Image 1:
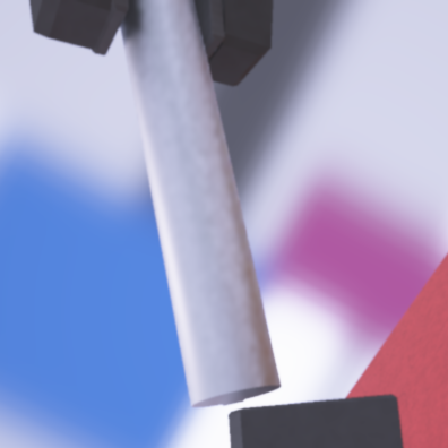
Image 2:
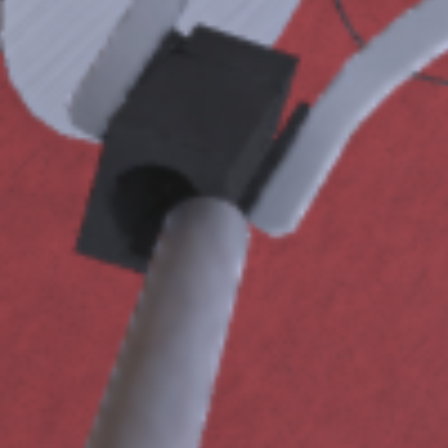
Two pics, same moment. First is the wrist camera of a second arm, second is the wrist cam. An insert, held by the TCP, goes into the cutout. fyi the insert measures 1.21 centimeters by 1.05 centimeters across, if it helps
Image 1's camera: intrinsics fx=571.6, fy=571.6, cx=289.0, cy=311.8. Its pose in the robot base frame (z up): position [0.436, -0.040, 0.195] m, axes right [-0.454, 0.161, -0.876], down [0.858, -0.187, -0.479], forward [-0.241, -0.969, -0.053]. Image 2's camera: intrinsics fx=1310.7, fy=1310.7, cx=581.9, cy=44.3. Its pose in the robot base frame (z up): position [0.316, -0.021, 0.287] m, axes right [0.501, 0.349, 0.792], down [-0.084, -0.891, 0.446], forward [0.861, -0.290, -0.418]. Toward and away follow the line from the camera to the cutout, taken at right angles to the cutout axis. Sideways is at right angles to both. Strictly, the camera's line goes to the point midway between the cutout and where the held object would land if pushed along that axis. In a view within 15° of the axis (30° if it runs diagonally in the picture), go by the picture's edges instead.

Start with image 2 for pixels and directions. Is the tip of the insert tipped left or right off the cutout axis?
left
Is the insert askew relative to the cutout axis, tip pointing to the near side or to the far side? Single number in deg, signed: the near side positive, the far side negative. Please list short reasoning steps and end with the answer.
Tip at (206, 232)
30 mm back along its center line: (158, 395)
If it were straight, that would be at (128, 364)
The difference has a component of 15.0 px to the far side
At about 8.42 px/mm, that's 15.0 / 8.42 = 1.8 mm
Its tail end leans asin(1.8 / 30) = 3° that way, so its tip points to the near side
So: 3
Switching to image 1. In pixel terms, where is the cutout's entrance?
(301, 403)
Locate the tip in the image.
(237, 396)
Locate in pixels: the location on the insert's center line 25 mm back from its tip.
(196, 199)
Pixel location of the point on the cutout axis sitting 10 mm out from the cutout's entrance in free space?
(293, 318)
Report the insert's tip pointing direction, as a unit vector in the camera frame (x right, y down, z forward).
[0.23, 0.94, -0.24]
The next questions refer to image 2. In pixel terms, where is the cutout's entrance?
(153, 208)
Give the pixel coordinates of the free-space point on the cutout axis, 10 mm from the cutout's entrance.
(126, 244)
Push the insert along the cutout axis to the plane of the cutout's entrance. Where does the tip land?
(209, 228)
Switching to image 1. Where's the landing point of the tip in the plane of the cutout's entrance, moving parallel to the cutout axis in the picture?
(238, 409)
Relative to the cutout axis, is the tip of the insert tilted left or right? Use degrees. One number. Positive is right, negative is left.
8
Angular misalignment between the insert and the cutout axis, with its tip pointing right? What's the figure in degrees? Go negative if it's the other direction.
8
